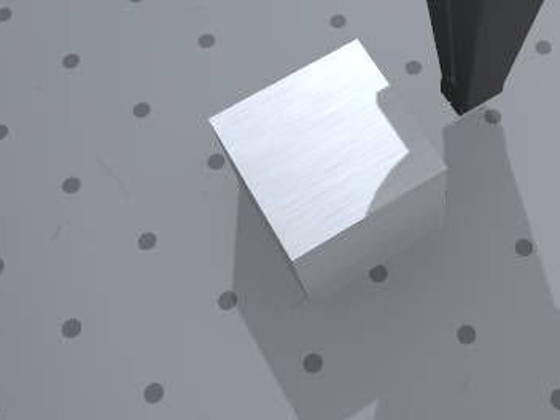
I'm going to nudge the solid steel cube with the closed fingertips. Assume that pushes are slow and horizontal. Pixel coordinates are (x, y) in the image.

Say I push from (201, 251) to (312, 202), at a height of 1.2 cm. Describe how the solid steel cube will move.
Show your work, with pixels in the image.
In the image, it goes mostly right.
The center of mass is at (334, 175). Projected to the push's height, it's at (337, 190).
The push's line passes through the center of mass.
Pushing right, through the center of mass, slides it with almost no turn.
Answer: It slides along with almost no turn.
